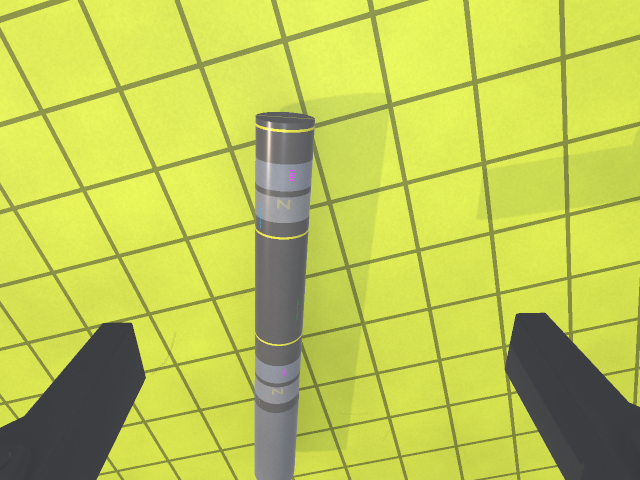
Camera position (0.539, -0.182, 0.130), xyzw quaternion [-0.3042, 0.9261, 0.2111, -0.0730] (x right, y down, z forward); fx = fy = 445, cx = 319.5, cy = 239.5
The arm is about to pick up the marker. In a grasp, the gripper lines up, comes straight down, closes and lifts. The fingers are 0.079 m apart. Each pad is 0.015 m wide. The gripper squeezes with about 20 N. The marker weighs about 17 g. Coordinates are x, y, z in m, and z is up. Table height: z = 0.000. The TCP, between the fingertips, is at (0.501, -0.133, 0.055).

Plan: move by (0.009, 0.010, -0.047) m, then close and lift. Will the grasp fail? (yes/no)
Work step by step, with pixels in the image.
Open fingertips: (153, 259) and (406, 253)
Their height above the table: 0.007 m
Way in: clear.
The fingers overlap it by 0.009 m from their tips.
Width at the pads: 0.016 m
Once gripped, the pads press on it head-on.
Weight: about 17 g
Center of mass: (278, 329), 0.027 m horizontally from the middle of where it's gripped
The pads can hold that.
Answer: no

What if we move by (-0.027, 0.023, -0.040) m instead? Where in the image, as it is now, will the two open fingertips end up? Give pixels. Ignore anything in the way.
(226, 354) and (466, 349)

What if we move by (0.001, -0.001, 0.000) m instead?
(137, 346) and (510, 337)

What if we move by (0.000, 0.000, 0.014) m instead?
(111, 402) and (540, 393)

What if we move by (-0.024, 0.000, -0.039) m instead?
(255, 302) and (513, 296)
